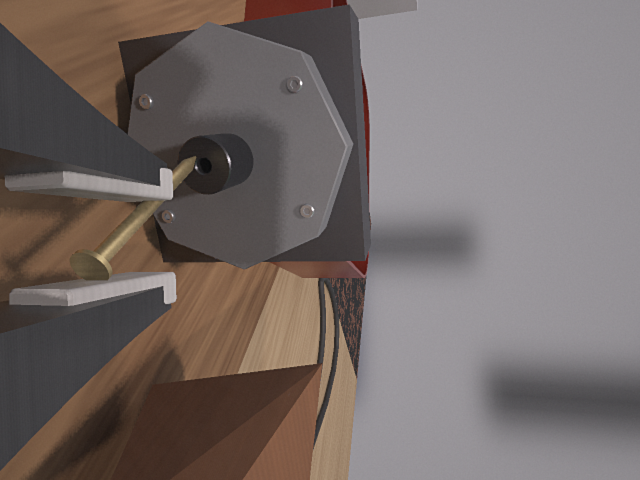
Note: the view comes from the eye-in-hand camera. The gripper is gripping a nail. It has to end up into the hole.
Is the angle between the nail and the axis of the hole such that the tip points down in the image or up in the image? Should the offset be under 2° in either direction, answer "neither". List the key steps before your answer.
Tip at (195, 157)
30 mm back along its center line: (135, 219)
If it were straight, that would be at (118, 171)
The difference has a component of 51.6 px down in the image
At about 5.04 px/mm, that's 51.6 / 5.04 = 10.2 mm
Its rear end leans asin(10.2 / 30) = 20° that way, so its tip points up in the image
Final answer: Up

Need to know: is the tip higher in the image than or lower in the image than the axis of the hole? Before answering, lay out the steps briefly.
Tip at (195, 157), hole at (203, 165)
Gap along the axis ≈ 4.1 mm
Pushed straight in, it lands at (202, 155)
Its miss has a component of 10.3 px up in the image
Scale that way ≈ 3.72 px/mm
Offset = 10.3 / 3.72 = 2.8 mm
Final answer: Higher
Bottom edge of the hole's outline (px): (205, 173)
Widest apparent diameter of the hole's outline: 16 px
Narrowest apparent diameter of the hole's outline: 14 px
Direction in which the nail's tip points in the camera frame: [0.17, -0.60, 0.78]
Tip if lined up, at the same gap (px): (195, 167)
